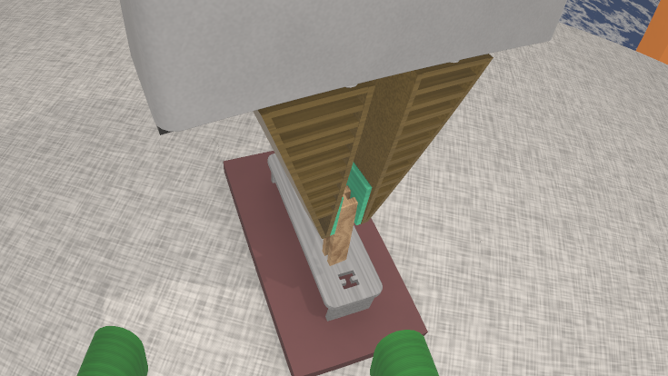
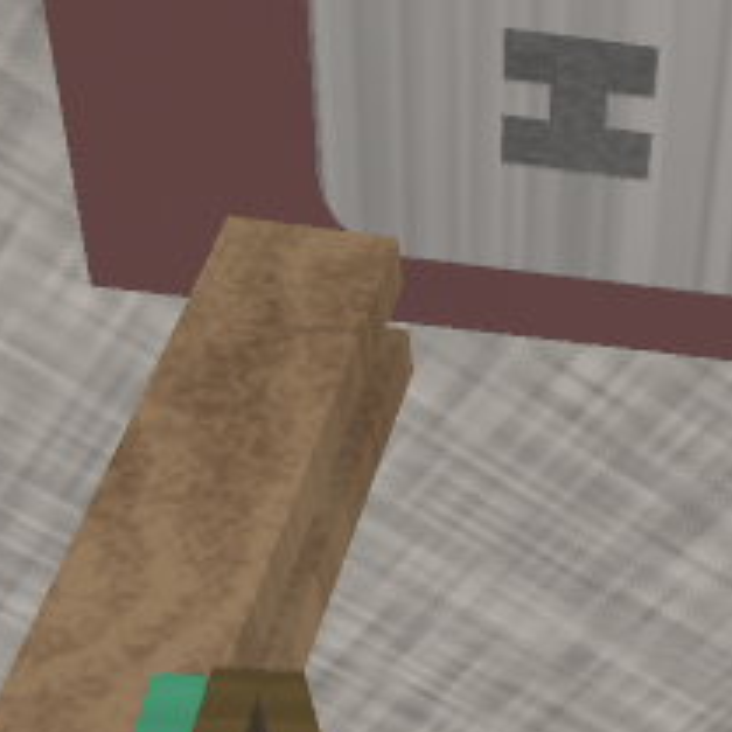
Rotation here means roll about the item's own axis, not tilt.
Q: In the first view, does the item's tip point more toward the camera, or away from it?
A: Away

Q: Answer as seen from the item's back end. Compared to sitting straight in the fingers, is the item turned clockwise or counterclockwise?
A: Clockwise

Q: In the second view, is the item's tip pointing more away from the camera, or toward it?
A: Away
